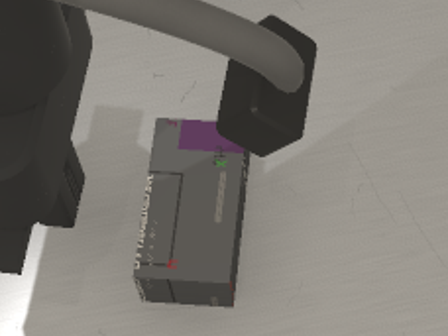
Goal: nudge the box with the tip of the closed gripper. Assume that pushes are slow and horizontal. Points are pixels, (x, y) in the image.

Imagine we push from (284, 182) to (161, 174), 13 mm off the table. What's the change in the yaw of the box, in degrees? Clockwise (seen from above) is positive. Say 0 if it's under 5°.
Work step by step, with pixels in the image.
In the image, it goes mostly left.
The center of mass is at (194, 211).
The push's line passes above the center of mass.
Pushing left, above the center of mass, turns it counterclockwise.
Answer: -46
